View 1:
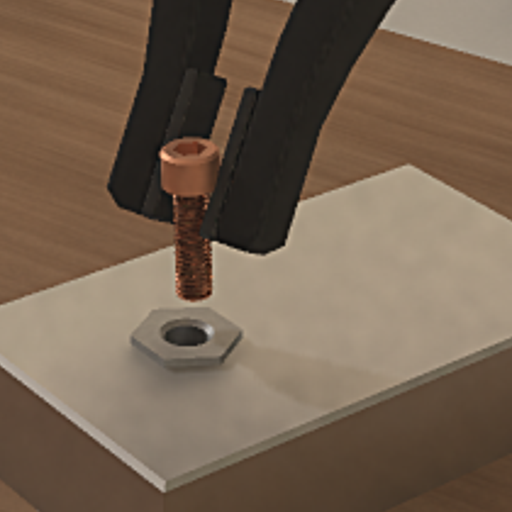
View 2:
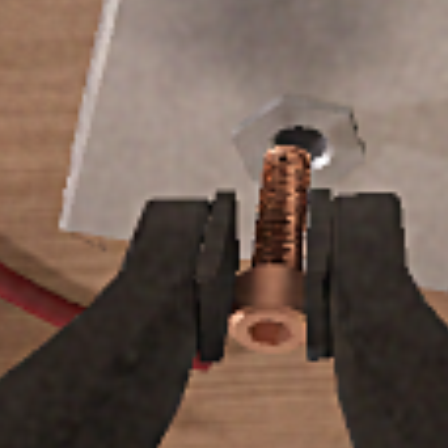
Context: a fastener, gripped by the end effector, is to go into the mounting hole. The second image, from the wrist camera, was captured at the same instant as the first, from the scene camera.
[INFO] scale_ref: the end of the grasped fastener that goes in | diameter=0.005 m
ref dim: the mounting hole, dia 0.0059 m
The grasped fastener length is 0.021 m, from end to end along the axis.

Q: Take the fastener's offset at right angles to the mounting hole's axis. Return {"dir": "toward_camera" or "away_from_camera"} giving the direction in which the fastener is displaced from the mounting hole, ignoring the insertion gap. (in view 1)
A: {"dir": "away_from_camera"}
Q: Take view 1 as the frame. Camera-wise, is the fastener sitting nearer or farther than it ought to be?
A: farther
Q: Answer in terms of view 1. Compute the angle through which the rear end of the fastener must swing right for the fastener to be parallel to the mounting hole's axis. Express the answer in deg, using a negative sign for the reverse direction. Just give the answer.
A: 3
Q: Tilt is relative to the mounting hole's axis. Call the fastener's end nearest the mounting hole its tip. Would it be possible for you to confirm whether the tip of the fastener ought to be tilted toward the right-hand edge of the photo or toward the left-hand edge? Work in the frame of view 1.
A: It ought to be tilted toward the left-hand edge.
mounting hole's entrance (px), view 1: (186, 332)
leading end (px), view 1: (194, 293)
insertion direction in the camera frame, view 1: [-0.04, 0.94, 0.34]
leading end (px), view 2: (287, 159)
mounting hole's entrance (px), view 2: (299, 149)
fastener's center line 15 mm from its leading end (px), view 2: (275, 279)
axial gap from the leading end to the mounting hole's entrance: 4.1 mm
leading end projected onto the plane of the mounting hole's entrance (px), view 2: (288, 130)
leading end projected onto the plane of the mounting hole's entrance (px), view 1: (193, 320)
